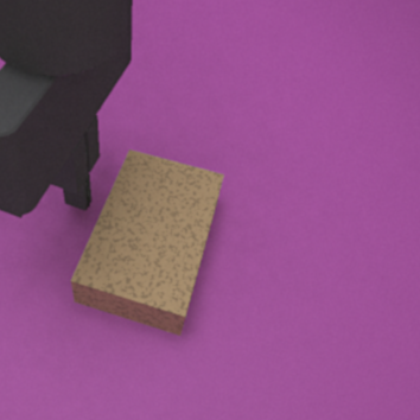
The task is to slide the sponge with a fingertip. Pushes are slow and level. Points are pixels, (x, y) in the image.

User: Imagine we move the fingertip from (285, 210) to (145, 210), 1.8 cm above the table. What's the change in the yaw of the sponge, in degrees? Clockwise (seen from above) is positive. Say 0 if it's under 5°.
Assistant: -31
